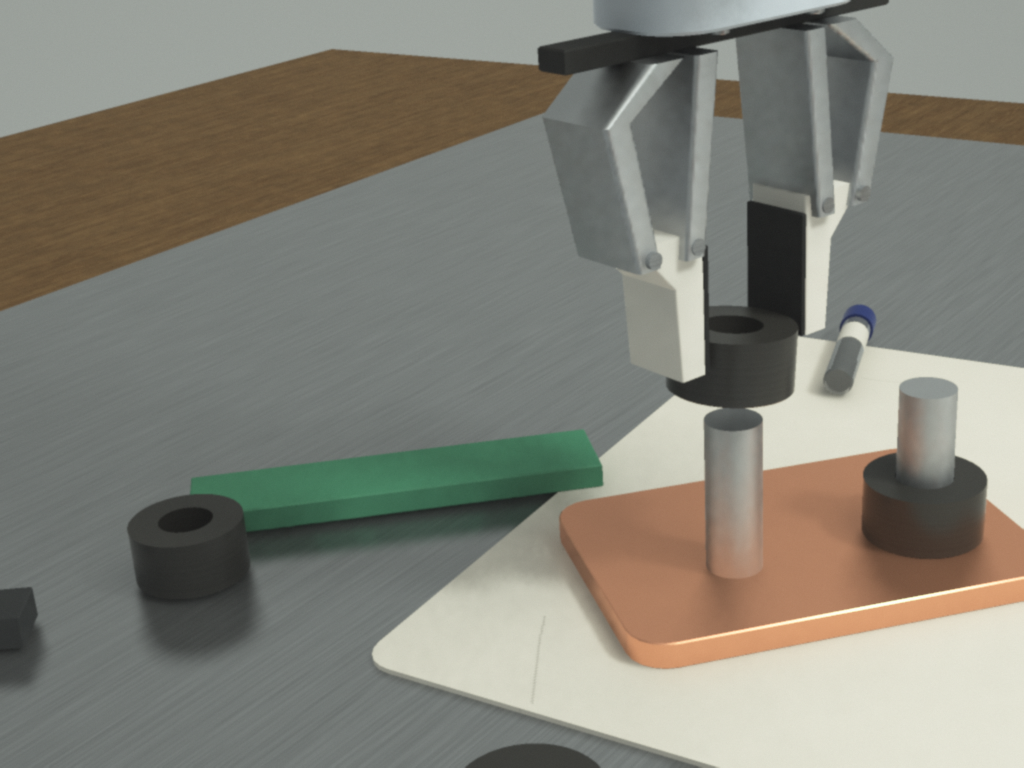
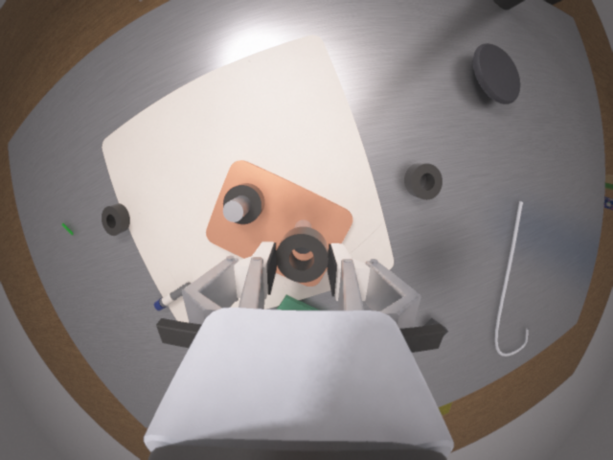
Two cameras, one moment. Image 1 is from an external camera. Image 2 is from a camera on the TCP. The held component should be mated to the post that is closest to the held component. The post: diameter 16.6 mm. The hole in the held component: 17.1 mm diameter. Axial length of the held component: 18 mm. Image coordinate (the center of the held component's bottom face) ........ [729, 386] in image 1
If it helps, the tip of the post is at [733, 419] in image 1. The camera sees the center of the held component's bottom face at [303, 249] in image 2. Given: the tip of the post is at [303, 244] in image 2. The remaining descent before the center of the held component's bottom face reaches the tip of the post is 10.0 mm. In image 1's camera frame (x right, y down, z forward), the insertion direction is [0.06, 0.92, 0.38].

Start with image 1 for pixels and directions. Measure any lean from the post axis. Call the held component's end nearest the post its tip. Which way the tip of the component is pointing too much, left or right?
It points too much to the left.
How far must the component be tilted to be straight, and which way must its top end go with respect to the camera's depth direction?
3 degrees, top end toward the camera
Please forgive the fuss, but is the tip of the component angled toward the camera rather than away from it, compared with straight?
Yes
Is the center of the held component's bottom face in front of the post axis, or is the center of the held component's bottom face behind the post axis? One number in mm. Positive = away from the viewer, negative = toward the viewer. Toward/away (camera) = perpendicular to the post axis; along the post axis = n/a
0.2
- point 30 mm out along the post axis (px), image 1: [732, 319]
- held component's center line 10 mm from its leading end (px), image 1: [731, 352]
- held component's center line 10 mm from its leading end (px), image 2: [302, 254]
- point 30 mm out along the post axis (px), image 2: [303, 259]
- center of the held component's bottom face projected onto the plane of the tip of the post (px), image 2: [303, 245]
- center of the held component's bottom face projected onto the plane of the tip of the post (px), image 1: [730, 418]
